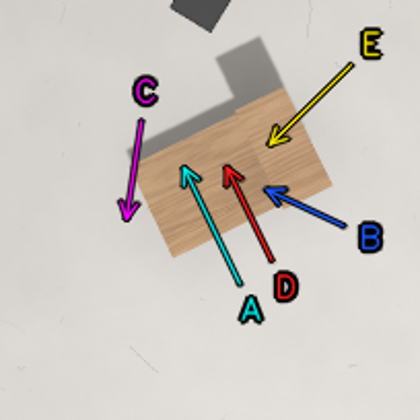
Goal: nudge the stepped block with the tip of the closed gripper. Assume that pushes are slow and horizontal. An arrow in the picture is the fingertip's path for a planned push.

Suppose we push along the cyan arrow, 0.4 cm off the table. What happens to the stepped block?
It slides, and turns clockwise by about 50° (seen from above).
